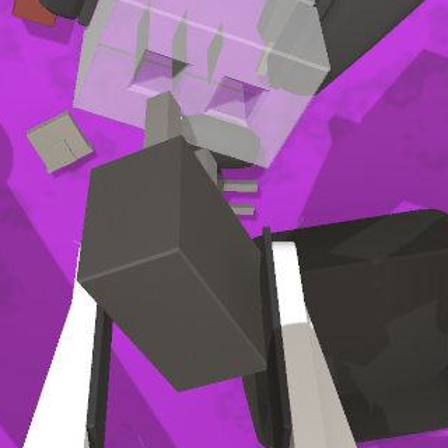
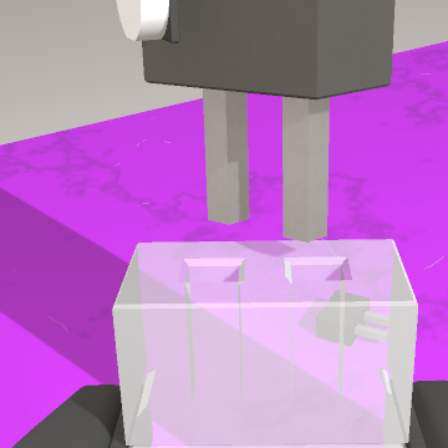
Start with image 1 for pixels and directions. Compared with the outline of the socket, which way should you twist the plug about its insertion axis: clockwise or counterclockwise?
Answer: Twist it counterclockwise.
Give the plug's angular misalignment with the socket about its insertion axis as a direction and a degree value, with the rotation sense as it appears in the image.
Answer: clockwise 41 deg
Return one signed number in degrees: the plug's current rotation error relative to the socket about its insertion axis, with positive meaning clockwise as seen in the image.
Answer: 41
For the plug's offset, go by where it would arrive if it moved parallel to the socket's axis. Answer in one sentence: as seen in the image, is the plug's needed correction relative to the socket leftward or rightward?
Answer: Its needed correction is rightward.
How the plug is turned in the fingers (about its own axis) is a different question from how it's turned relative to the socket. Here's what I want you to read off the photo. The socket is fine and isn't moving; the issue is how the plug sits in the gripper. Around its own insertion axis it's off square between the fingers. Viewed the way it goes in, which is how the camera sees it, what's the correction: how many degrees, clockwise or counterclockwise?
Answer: 26 degrees clockwise
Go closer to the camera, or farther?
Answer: Closer.
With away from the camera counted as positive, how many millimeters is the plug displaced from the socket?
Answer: 5 mm
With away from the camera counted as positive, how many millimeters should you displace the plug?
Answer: -5 mm
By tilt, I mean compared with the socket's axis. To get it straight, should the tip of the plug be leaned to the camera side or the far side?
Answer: Lean it 3° to the far side.
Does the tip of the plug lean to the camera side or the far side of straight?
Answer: It leans to the camera side, by 3°.
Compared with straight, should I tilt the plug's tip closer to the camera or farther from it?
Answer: Farther from the camera.
